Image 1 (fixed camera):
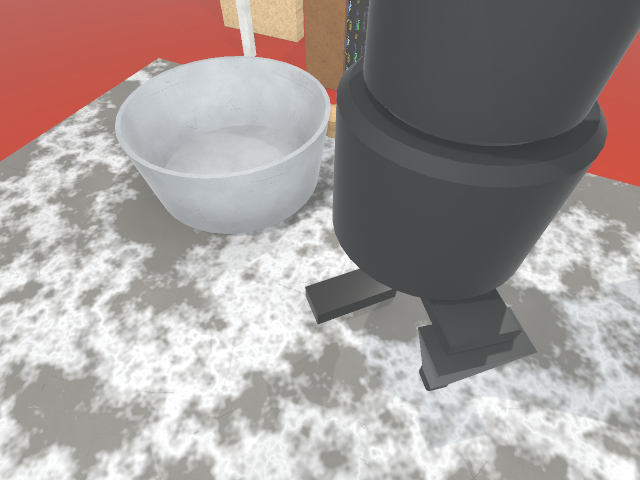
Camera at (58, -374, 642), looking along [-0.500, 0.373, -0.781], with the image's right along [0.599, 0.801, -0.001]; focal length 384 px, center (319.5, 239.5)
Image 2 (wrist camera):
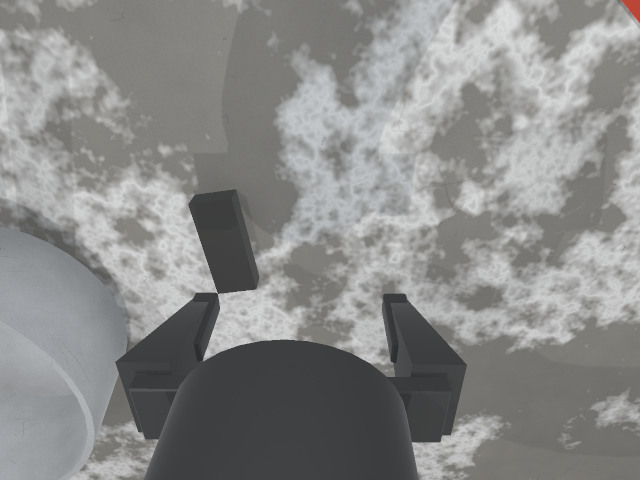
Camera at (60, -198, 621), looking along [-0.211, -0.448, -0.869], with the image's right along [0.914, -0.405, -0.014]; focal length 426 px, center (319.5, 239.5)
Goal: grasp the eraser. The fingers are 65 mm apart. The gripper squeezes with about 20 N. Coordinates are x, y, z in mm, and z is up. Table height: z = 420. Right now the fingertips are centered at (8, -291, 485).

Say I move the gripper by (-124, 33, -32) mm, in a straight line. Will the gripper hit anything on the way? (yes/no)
yes
